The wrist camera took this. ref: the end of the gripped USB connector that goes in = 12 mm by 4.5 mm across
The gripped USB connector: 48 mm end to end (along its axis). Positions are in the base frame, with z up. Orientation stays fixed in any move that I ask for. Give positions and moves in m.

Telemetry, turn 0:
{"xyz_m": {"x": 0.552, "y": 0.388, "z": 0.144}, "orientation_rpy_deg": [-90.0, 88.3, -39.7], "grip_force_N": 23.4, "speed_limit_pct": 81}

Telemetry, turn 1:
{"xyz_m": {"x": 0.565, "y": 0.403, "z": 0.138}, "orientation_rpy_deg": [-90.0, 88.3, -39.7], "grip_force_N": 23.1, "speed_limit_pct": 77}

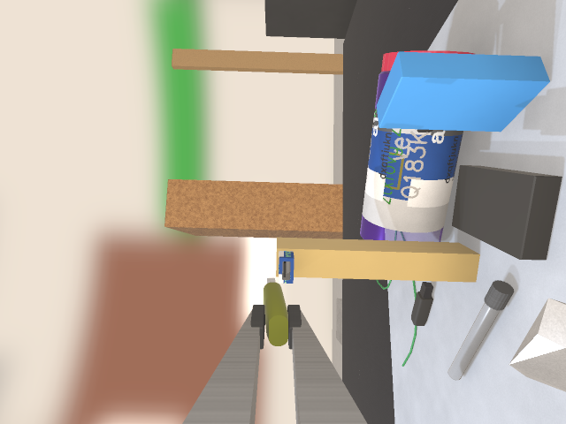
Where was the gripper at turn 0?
{"x": 0.552, "y": 0.388, "z": 0.144}
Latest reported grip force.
23.1 N
